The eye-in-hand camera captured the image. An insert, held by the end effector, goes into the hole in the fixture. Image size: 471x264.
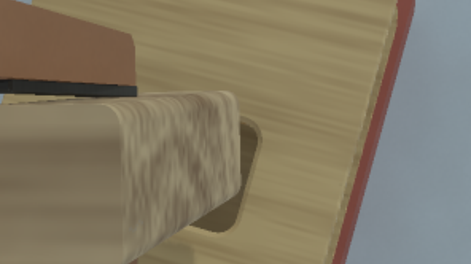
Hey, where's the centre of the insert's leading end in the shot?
(187, 144)
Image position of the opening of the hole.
(191, 166)
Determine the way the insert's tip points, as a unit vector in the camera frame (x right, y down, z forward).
[0.27, -0.05, 0.96]
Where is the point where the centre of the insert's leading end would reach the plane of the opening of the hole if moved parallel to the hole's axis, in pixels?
(199, 154)
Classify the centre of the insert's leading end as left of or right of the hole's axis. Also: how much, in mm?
Right, 1.3 mm
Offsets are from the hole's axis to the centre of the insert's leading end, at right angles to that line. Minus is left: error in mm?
1.3 mm
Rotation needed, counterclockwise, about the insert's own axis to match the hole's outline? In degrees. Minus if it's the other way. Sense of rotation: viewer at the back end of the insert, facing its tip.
-15
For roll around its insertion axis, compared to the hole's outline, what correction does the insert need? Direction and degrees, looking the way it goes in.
Clockwise 15°
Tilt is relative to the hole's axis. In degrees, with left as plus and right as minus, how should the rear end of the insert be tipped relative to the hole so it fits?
-2°
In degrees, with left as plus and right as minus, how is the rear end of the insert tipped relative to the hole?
+2°
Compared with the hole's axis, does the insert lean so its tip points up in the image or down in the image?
Up
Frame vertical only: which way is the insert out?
Toward the top
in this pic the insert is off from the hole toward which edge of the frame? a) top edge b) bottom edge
a
